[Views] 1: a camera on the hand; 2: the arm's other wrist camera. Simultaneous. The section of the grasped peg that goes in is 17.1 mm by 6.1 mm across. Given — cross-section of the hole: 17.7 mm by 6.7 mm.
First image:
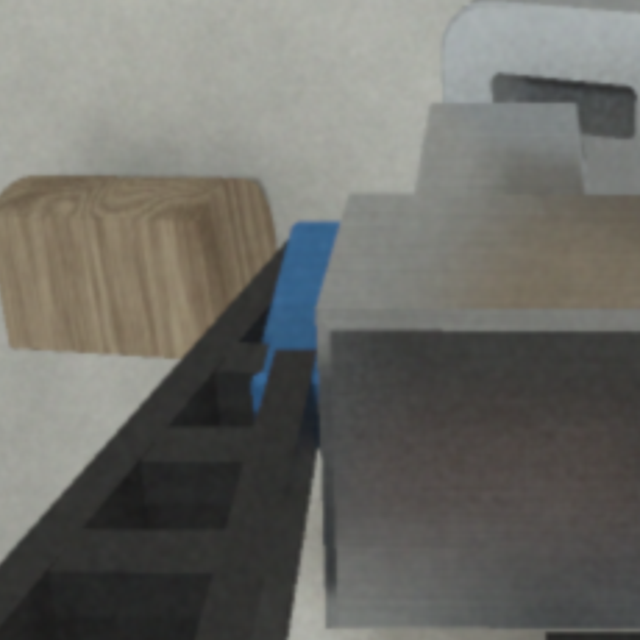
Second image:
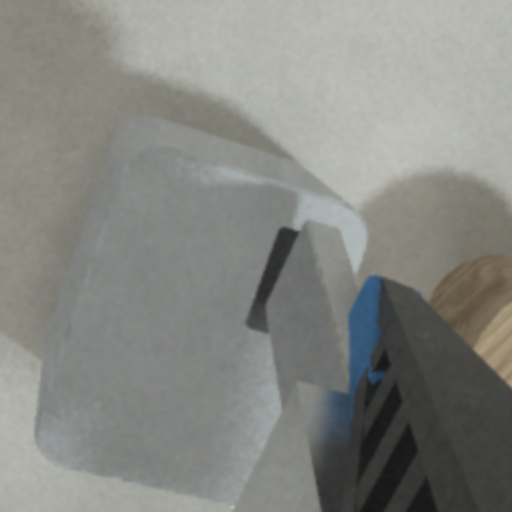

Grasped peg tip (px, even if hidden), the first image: [503, 126]
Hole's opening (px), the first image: [562, 105]
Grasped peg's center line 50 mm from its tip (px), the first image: [499, 359]
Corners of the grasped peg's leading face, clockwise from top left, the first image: [433, 106], [572, 105], [572, 146], [434, 146]
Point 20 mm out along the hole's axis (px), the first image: [514, 173]
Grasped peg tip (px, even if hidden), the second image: [302, 267]
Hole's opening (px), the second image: [281, 281]
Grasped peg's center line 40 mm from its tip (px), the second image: [344, 450]
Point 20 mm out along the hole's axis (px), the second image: [307, 321]
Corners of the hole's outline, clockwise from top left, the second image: [280, 225], [318, 236], [282, 337], [243, 327]
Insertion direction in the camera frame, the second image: [-0.23, -0.13, 0.96]
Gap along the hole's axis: 8.2 mm
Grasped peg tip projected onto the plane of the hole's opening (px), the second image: [291, 254]
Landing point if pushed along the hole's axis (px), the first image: [523, 101]

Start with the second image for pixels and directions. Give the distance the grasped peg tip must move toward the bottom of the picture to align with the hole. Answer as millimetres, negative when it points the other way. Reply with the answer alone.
4.5

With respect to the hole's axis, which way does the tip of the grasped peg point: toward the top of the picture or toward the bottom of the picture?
Up

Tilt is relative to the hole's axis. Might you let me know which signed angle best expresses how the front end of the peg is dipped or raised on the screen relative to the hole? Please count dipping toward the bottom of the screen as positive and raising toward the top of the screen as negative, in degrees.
-16°

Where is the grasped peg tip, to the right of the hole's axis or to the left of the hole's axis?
Right

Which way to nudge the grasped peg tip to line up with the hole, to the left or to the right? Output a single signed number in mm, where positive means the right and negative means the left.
-1.7

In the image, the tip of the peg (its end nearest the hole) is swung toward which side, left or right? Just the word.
right

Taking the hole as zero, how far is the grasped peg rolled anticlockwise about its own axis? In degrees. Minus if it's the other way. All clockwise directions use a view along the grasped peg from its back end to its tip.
0
